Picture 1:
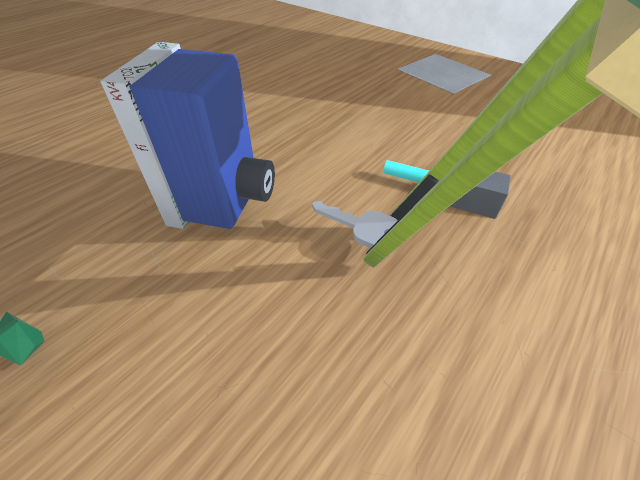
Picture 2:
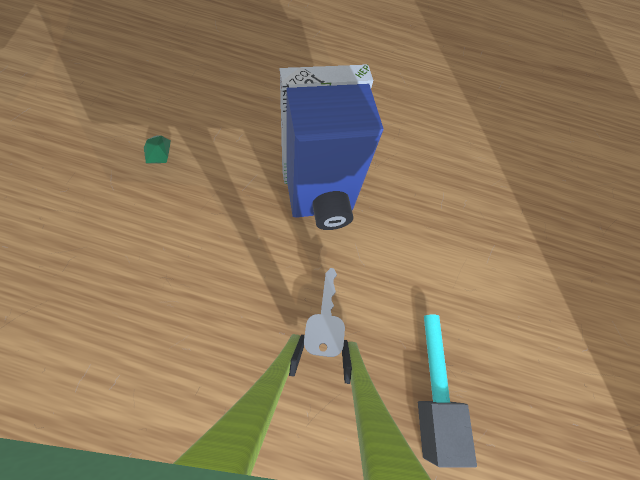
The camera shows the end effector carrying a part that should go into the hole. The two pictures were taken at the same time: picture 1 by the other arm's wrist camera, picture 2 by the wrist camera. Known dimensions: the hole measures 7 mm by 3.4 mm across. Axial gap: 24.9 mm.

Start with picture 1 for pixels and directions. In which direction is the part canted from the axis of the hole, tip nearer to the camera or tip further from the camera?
further
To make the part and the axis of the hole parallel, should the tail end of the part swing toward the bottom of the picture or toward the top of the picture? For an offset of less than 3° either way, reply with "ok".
up
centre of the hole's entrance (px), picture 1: (268, 181)
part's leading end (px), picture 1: (313, 204)
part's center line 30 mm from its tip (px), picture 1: (368, 226)
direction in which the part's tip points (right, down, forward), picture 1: [-0.87, -0.38, 0.32]
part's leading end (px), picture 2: (332, 269)
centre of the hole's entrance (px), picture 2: (334, 221)
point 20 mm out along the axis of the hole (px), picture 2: (342, 255)
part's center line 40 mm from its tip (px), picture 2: (323, 347)
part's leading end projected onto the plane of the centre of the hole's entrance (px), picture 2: (323, 227)
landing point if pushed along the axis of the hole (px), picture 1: (265, 196)
